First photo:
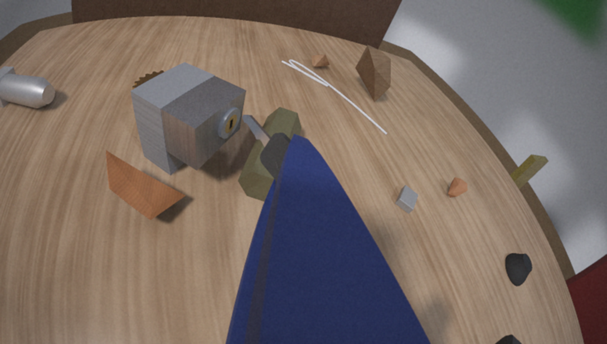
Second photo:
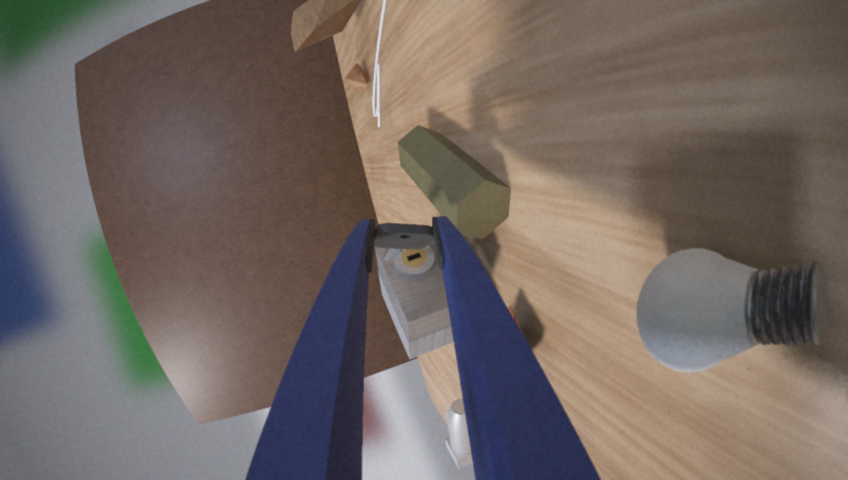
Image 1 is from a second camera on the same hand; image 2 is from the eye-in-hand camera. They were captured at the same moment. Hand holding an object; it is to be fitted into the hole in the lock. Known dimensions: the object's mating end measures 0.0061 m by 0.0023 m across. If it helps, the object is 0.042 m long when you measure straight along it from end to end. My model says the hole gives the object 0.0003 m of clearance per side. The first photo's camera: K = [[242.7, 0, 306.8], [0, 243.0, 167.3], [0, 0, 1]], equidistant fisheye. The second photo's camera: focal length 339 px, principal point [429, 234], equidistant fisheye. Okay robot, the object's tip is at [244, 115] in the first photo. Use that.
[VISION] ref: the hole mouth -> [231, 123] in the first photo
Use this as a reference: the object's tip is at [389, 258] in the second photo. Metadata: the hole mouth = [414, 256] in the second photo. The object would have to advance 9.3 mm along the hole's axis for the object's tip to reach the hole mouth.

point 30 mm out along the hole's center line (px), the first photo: [275, 147]
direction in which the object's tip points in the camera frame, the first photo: [-0.65, -0.71, 0.27]
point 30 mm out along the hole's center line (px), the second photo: [413, 214]
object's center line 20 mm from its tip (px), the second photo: [397, 246]
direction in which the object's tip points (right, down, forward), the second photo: [-0.25, 0.30, 0.92]
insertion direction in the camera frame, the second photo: [-0.03, 0.62, 0.78]
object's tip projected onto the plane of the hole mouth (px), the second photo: [391, 269]
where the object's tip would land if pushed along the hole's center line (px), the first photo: [230, 108]
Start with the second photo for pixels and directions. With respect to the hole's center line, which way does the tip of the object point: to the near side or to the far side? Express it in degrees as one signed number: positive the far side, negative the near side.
21
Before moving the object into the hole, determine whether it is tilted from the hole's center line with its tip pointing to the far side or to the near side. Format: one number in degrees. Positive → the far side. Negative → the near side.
21
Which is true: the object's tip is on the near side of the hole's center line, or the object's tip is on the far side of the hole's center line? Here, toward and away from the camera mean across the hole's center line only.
near side
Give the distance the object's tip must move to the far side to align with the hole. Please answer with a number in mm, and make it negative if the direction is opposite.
6.6
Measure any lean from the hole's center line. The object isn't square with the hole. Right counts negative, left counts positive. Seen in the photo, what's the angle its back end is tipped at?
-11°
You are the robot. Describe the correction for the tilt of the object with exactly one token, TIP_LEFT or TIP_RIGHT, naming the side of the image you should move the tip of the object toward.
TIP_RIGHT
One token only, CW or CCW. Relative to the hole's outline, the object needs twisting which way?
CCW
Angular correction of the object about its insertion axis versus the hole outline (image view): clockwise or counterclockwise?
counterclockwise
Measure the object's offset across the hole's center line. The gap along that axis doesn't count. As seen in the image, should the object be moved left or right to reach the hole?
Right
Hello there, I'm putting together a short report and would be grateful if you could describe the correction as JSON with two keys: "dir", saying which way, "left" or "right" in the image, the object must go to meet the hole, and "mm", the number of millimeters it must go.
{"dir": "right", "mm": 11.1}
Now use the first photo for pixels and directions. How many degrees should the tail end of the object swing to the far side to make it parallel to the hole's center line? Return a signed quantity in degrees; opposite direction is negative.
15
